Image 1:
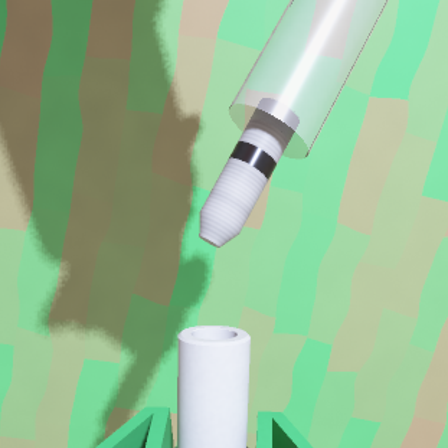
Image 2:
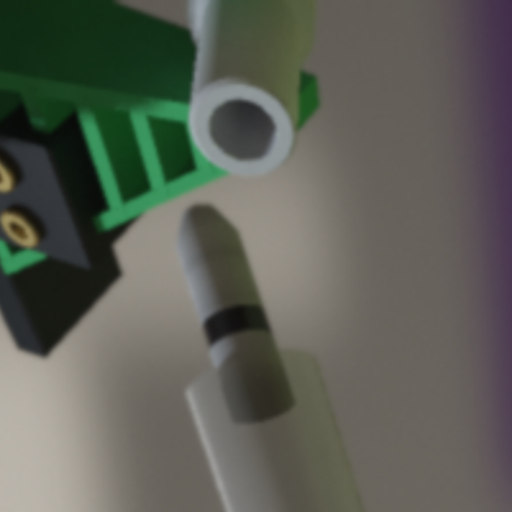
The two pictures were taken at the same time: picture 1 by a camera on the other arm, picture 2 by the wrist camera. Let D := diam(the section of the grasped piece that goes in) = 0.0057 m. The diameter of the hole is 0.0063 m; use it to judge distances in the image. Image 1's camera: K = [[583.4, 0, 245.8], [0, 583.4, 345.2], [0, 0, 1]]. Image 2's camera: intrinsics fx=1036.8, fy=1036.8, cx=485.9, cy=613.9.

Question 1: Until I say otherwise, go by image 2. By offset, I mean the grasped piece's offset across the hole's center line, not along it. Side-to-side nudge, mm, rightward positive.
3 mm
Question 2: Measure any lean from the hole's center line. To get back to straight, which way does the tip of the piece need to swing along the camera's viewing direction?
Away from the camera
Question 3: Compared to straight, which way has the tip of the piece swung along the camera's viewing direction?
Toward the camera
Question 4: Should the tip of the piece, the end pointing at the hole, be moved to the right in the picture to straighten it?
Yes
